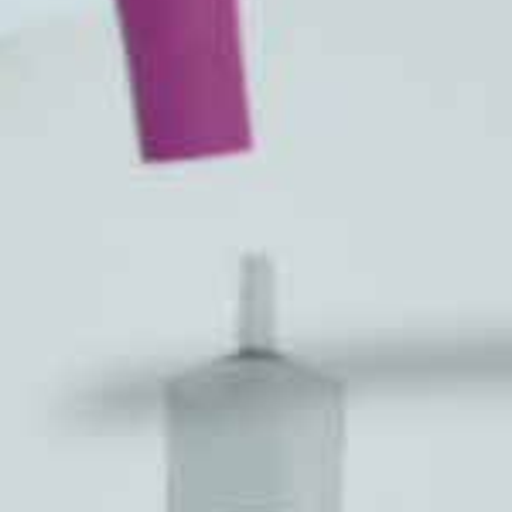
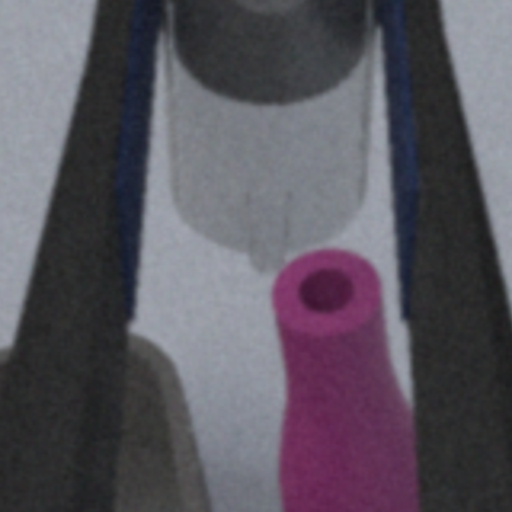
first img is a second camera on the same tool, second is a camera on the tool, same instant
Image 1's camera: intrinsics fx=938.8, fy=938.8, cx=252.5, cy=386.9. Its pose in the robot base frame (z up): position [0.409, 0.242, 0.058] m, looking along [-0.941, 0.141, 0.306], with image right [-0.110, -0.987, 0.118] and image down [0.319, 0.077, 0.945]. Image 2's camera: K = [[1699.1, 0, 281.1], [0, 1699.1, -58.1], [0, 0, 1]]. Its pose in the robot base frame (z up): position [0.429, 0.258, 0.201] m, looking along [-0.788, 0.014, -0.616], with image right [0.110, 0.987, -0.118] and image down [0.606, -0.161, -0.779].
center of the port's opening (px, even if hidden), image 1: (197, 155)
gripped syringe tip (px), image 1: (257, 256)
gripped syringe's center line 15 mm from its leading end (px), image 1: (255, 402)
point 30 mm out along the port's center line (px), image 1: (234, 434)
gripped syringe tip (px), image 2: (267, 260)
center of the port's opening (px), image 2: (326, 290)
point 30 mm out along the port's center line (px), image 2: (293, 77)
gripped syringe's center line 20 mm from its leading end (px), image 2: (268, 122)
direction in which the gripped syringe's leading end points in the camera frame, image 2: [-0.01, 0.75, 0.66]
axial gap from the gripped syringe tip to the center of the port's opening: 10 mm
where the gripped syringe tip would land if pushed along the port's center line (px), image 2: (279, 326)
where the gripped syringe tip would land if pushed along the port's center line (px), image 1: (245, 152)

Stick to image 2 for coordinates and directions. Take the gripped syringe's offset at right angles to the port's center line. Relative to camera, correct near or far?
Far

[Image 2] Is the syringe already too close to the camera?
Yes

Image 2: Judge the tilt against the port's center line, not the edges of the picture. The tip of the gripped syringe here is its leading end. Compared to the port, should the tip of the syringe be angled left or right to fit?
Right.

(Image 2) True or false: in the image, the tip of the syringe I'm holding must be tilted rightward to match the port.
True

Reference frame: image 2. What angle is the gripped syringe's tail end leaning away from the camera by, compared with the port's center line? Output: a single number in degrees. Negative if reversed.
-4

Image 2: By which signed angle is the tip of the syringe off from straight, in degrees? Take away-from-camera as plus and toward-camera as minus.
+4°

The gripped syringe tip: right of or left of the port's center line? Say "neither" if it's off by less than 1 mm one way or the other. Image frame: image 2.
left

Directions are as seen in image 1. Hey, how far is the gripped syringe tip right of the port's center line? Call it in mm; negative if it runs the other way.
+5

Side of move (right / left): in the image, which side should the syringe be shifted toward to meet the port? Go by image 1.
Left
